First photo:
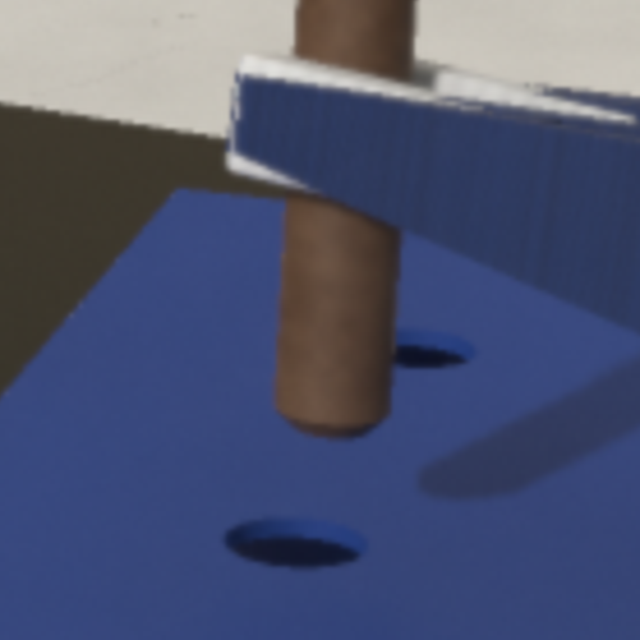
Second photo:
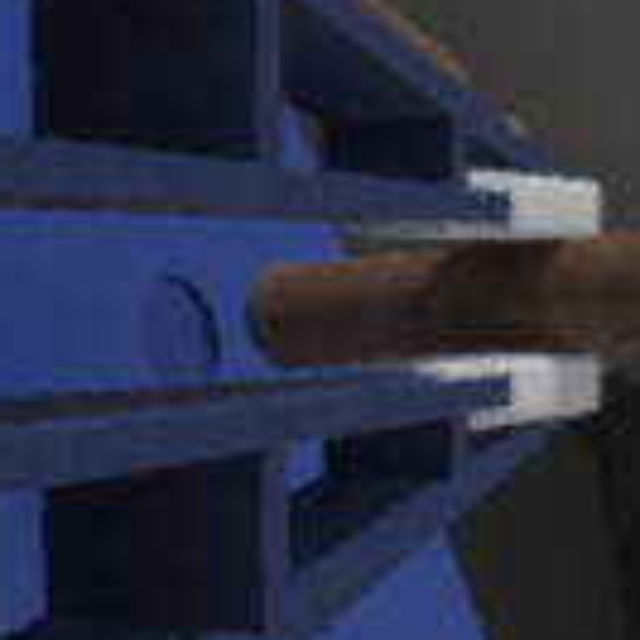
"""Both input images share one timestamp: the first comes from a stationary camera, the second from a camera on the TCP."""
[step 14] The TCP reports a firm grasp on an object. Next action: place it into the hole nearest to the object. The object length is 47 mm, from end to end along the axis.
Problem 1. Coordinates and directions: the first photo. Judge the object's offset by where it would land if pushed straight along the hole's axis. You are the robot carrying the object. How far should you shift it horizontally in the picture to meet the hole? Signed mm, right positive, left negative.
-2.4 mm

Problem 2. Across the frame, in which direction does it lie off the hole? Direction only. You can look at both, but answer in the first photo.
right

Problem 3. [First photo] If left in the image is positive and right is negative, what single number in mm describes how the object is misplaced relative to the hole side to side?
-2.4 mm

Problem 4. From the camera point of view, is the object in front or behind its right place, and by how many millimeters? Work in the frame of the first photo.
In front, 2.0 mm

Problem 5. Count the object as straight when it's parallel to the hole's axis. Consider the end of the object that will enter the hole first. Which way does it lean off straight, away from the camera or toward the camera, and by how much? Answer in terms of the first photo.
Toward the camera, 3.2°
